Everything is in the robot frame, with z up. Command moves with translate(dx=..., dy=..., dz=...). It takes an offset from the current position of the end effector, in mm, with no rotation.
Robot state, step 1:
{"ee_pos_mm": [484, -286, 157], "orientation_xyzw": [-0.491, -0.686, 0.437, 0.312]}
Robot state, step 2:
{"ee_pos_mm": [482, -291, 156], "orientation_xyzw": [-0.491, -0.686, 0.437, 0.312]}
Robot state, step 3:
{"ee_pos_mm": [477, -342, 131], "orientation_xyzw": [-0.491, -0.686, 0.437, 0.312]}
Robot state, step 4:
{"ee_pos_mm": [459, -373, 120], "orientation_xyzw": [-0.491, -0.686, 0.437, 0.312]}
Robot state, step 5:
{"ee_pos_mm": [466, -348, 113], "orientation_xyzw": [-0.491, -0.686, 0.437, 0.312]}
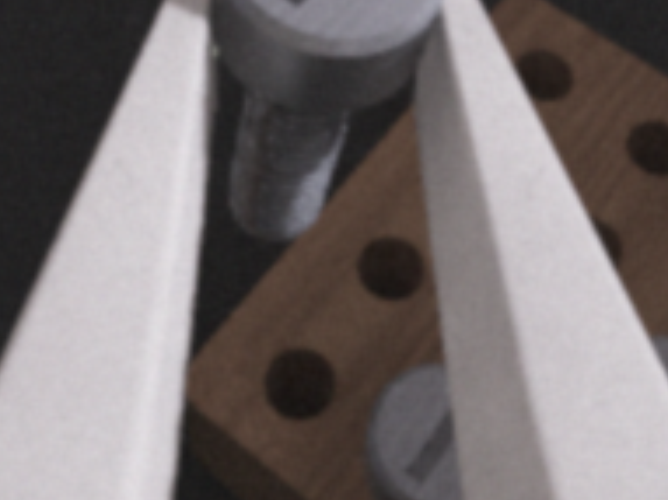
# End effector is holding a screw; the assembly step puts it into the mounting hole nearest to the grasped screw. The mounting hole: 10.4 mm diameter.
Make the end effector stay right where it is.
translate(dx=0, dy=0, dz=0)
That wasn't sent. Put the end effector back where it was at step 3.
translate(dx=11, dy=6, dz=18)
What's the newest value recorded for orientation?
[-0.491, -0.686, 0.437, 0.312]
